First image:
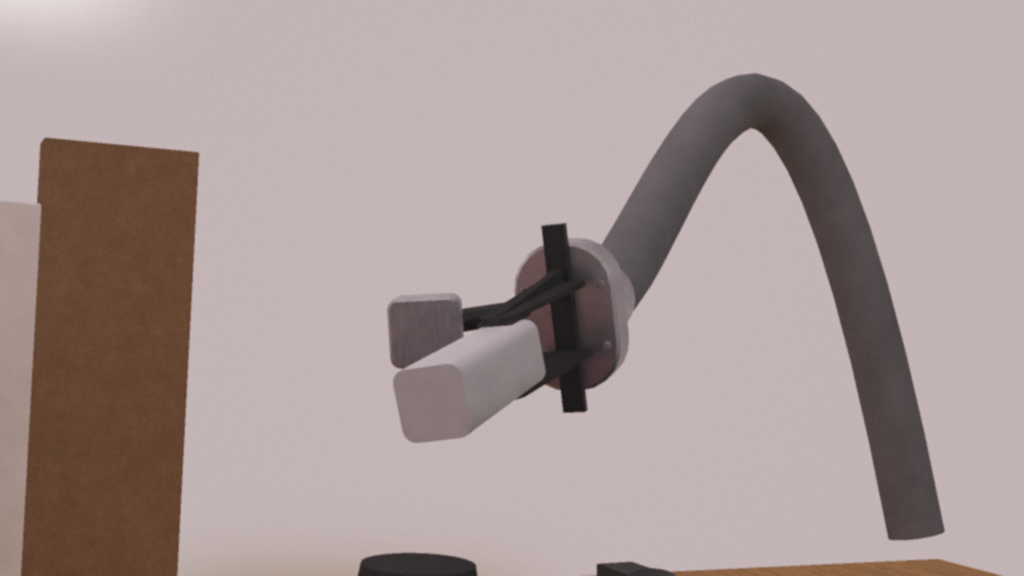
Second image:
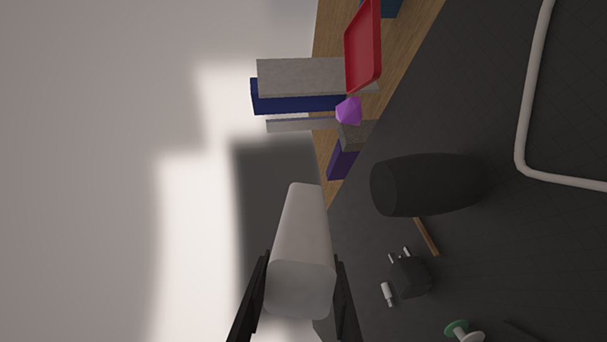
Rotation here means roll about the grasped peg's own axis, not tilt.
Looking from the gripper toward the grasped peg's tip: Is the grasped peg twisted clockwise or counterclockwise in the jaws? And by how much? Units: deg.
4 deg clockwise

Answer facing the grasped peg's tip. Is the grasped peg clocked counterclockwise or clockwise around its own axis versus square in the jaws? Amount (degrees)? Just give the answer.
4 deg counterclockwise
